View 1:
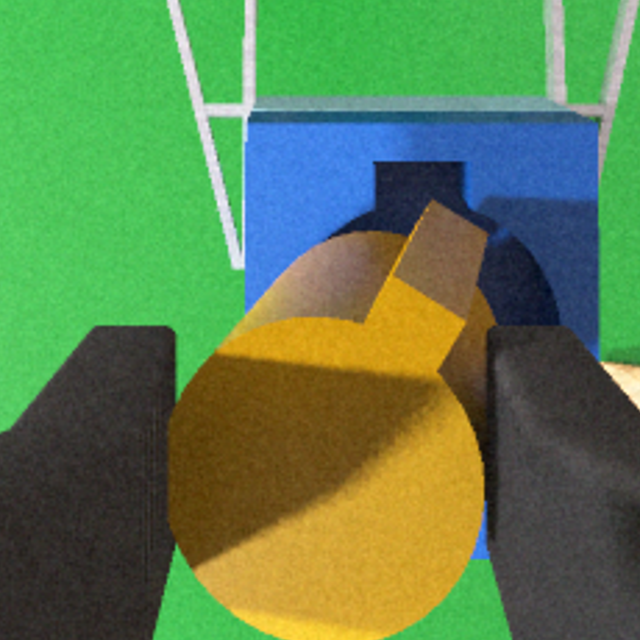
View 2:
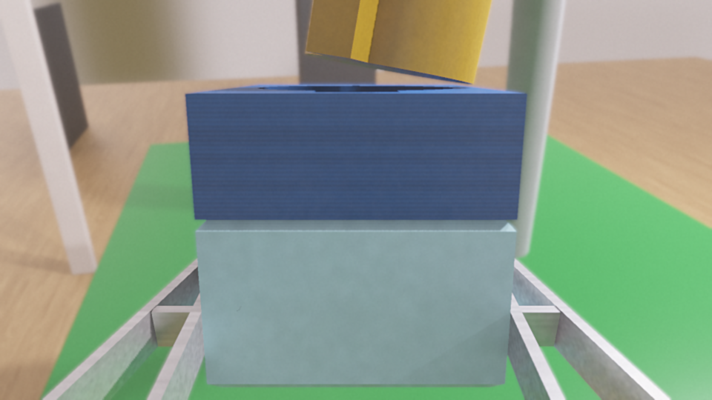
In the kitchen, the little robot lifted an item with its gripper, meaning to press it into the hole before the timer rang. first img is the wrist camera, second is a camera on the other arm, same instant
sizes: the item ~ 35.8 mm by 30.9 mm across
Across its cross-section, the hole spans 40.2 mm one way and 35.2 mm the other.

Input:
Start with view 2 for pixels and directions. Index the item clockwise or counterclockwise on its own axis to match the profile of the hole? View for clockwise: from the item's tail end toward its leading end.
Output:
Counterclockwise
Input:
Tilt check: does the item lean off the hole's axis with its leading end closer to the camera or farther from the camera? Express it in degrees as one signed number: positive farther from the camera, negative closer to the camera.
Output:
-1
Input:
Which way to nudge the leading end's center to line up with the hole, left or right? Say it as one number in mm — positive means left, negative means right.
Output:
6
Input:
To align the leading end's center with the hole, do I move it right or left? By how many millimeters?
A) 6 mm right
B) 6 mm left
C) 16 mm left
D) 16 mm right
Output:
B
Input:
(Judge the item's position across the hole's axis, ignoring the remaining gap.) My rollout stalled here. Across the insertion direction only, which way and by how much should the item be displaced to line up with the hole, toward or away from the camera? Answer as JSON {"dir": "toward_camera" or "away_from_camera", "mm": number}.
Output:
{"dir": "toward_camera", "mm": 1}
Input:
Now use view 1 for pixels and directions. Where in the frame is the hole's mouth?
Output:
(422, 340)
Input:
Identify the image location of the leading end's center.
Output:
(376, 356)
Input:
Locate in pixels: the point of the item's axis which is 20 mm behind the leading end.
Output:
(353, 406)
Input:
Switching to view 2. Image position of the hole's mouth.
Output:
(355, 87)
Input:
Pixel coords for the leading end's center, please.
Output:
(388, 69)
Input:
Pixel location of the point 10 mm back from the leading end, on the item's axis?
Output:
(399, 12)
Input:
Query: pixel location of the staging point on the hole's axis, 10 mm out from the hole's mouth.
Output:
(355, 29)
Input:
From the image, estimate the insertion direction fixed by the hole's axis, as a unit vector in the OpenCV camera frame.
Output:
[0.00, 0.97, 0.24]
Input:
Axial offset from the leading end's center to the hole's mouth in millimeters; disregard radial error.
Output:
3 mm
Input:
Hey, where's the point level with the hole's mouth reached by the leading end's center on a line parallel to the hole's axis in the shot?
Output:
(388, 87)
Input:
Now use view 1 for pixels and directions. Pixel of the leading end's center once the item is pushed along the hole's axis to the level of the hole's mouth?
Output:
(375, 349)
